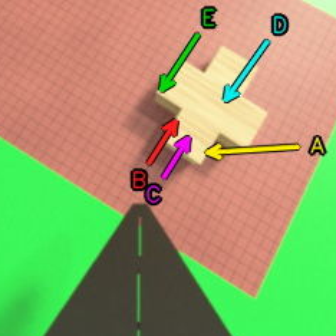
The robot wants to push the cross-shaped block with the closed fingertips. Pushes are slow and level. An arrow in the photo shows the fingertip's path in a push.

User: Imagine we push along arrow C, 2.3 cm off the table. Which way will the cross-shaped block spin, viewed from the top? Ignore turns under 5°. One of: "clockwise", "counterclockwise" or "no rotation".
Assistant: no rotation
